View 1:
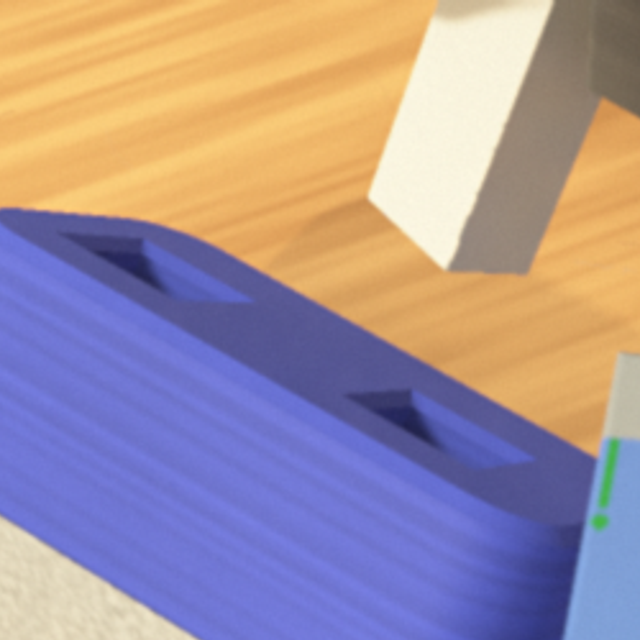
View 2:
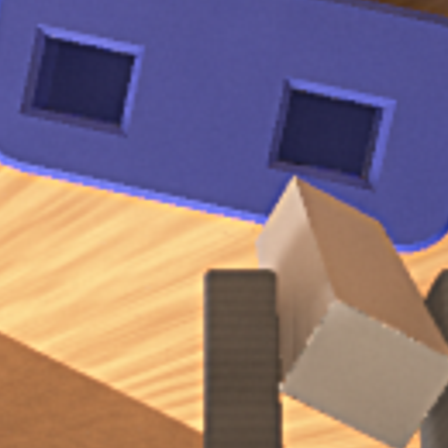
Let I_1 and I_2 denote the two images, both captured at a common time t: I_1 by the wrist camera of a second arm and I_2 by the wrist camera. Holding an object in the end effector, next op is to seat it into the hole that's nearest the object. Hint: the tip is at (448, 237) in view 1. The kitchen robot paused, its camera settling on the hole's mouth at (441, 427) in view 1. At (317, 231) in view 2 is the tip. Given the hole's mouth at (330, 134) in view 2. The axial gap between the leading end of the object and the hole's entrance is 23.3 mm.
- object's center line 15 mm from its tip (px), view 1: (497, 109)
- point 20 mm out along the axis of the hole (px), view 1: (503, 272)
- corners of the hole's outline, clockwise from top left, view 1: (357, 399), (415, 395), (521, 455), (469, 463)
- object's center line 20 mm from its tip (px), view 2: (335, 282)
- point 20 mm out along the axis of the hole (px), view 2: (340, 137)
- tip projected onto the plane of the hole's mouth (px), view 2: (310, 214)
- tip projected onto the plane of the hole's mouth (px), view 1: (373, 432)

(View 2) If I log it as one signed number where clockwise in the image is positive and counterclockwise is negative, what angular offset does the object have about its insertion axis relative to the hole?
17°

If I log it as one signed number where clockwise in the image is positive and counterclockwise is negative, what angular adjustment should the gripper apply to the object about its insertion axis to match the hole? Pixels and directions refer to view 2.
-17°

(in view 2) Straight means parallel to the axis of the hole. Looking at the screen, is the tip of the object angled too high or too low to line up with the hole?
Too high

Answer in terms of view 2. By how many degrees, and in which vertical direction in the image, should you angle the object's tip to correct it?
11° down

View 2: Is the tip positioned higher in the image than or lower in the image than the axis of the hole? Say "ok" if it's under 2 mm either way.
lower

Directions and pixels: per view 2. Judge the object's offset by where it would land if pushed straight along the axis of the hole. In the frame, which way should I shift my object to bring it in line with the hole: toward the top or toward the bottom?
top

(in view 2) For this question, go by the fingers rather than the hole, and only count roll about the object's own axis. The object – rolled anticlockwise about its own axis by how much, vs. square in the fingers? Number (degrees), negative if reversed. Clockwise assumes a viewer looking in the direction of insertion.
-29

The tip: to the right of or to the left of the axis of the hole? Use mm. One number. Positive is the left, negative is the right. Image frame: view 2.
+3.5

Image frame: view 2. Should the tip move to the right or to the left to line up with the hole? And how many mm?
3.5 mm right

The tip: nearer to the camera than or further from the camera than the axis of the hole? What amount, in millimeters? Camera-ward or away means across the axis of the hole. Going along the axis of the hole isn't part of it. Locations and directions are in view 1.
12.3 mm nearer

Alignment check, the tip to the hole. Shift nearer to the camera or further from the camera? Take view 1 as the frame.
further
